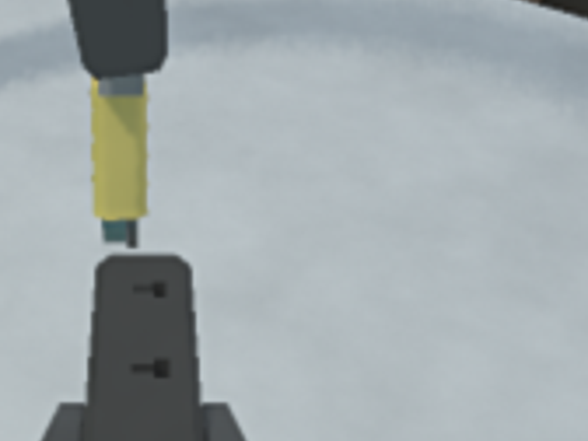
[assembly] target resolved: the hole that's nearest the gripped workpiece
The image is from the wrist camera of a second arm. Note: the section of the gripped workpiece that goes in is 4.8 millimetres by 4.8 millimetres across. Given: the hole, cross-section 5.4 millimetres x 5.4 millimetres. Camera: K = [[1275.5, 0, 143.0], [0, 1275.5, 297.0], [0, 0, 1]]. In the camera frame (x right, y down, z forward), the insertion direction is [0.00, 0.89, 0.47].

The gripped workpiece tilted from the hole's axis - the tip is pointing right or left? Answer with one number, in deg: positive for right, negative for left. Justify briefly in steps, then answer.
Tip at (120, 241)
20 mm back along its center line: (119, 99)
If it were straight, that would be at (119, 99)
The difference has a component of 0.0 px left
At about 7.83 px/mm, that's 0.0 / 7.83 = 0.0 mm
Its tail end leans asin(0.0 / 20) = 0° that way
Answer: 0
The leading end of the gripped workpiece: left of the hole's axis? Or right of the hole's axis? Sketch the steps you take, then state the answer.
Tip at (120, 241), hole at (150, 368)
Gap along the axis ≈ 20.2 mm
Pushed straight in, it lands at (121, 369)
Its miss has a component of 29.0 px left
Scale that way ≈ 7.01 px/mm
Offset = 29.0 / 7.01 = 4.1 mm
Answer: left
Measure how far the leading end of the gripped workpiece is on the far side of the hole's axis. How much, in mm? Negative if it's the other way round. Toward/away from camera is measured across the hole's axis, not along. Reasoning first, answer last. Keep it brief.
Tip at (120, 241), hole at (150, 368)
Gap along the axis ≈ 20.2 mm
Pushed straight in, it lands at (121, 369)
Its miss has a component of 1.4 px towards the camera
Scale that way ≈ 3.61 px/mm
Offset = 1.4 / 3.61 = 0.4 mm
Answer: -0.4
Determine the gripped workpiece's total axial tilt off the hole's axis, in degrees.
0 deg
